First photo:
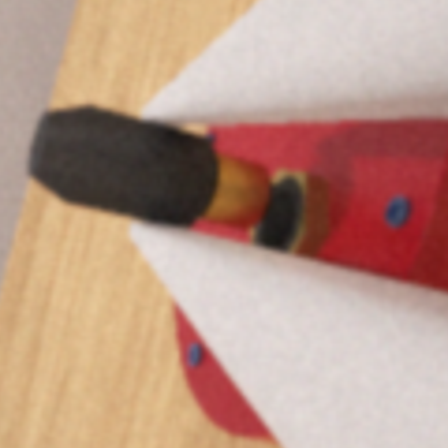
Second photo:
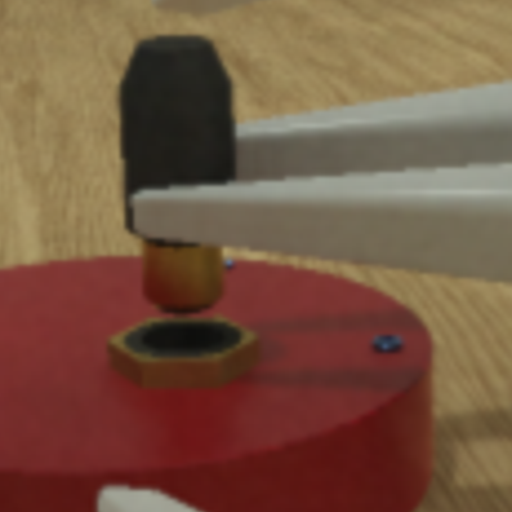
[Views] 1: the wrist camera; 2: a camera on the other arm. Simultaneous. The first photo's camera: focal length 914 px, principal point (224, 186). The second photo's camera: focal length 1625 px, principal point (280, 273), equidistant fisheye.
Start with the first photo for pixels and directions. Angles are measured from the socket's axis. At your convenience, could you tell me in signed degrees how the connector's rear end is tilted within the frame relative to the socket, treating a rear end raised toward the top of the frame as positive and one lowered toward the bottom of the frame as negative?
-3.1°

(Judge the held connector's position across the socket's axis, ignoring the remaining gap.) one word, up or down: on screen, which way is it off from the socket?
up

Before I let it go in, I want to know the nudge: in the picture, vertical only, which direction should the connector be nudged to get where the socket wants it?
Down
